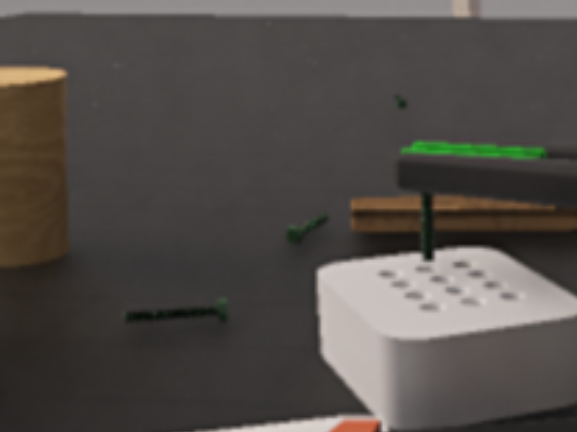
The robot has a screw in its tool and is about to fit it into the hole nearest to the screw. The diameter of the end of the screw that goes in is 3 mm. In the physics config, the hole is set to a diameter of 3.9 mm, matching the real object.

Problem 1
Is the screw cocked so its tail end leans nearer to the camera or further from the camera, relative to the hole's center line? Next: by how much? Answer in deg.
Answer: Can't tell exactly from this view: somewhere between 30° nearer and 5° further. A closer look or another angle would help.
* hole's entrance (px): [427, 268]
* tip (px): [428, 260]
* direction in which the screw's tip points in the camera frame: [-0.01, 0.94, 0.35]
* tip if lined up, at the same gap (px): [427, 260]
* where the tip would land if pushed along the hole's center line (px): [428, 268]
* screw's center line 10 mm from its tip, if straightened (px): [426, 214]
